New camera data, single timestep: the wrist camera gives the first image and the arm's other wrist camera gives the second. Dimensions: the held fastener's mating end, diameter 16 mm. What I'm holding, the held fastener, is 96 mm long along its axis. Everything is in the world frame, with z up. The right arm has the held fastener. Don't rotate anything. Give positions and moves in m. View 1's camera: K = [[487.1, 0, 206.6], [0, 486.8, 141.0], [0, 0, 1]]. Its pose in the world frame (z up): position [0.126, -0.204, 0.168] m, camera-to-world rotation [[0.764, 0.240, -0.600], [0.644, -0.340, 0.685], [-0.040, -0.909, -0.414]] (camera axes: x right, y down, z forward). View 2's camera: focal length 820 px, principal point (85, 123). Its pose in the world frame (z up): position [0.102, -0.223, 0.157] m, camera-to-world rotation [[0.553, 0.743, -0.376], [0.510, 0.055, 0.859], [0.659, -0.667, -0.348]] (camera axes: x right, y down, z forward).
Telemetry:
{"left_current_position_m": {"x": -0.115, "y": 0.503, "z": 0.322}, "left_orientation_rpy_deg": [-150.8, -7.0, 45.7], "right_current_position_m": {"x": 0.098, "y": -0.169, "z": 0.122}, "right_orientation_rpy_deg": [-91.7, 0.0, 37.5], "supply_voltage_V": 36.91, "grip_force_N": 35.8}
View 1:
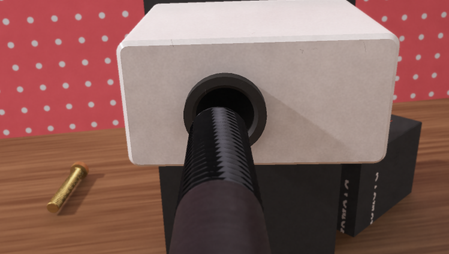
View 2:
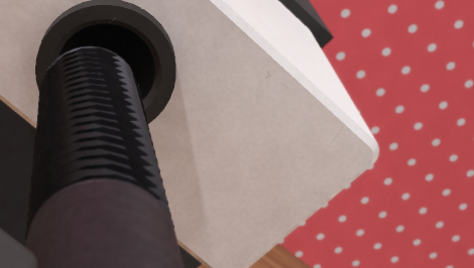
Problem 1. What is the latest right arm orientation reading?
[-91.7, 0.0, 37.5]
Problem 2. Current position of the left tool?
{"x": -0.115, "y": 0.503, "z": 0.322}
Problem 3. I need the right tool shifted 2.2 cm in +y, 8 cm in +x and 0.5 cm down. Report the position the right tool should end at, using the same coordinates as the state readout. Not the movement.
{"x": 0.178, "y": -0.147, "z": 0.117}
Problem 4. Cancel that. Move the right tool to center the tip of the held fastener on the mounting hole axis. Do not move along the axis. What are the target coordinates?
{"x": 0.099, "y": -0.168, "z": 0.123}
